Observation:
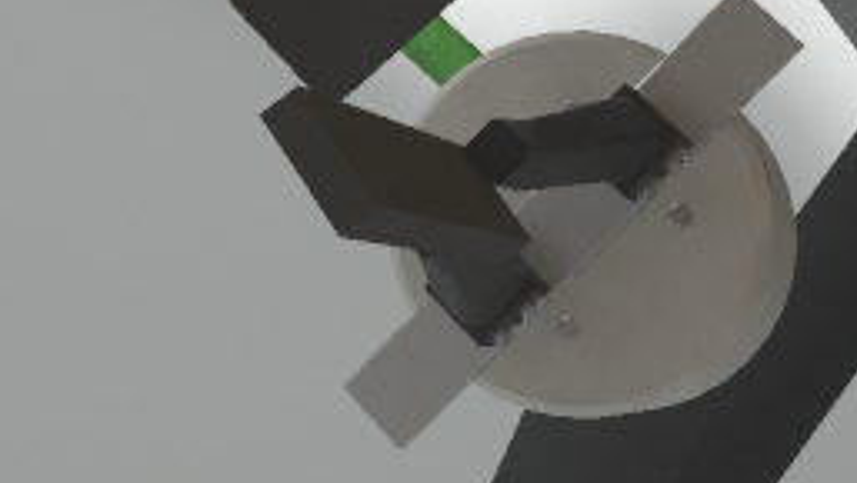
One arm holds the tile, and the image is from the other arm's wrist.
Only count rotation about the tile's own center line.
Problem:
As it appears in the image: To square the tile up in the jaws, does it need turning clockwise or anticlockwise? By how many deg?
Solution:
anticlockwise, 9°

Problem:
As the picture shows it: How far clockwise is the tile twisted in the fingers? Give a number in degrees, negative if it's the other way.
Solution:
9

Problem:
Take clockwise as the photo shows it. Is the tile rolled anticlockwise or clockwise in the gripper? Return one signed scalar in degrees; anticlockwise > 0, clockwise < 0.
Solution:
-9

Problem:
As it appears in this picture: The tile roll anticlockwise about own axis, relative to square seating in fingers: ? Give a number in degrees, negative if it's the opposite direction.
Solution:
-9
